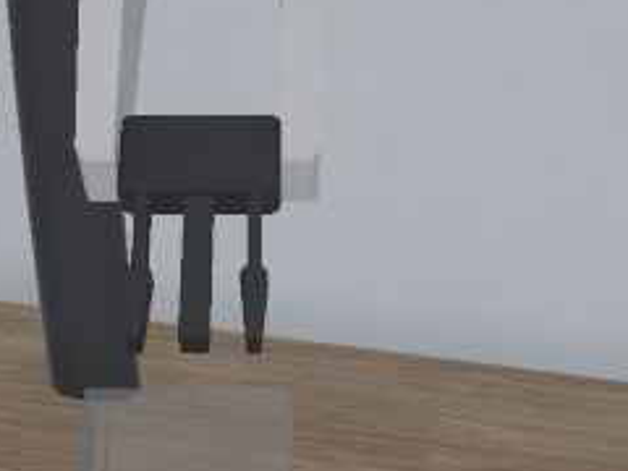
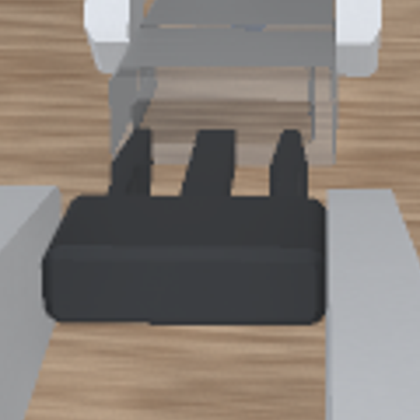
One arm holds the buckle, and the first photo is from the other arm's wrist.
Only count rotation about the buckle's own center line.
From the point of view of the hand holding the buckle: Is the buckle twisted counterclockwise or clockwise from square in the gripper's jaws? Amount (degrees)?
0 deg
